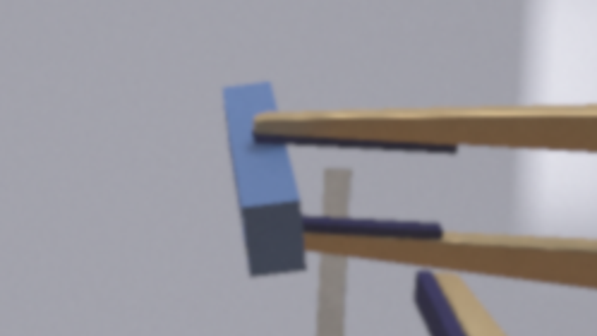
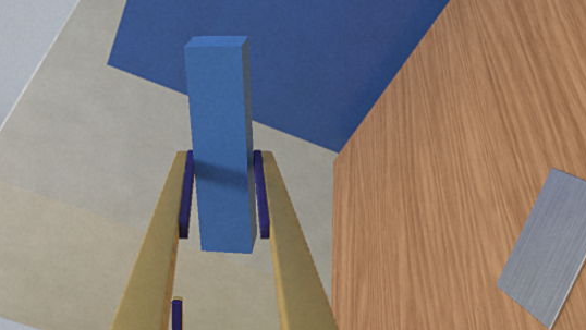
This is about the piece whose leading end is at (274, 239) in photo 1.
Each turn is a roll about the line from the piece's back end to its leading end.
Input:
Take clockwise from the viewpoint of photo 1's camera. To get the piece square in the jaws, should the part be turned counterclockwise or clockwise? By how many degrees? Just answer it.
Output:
11.2 deg clockwise
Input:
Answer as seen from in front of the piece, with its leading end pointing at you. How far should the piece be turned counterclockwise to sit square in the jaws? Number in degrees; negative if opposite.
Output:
-11.2
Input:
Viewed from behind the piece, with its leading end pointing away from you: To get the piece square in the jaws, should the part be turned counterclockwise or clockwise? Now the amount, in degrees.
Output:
11.2 deg counterclockwise
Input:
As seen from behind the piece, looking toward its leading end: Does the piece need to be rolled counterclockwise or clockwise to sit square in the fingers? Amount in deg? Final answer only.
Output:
11.2 deg counterclockwise
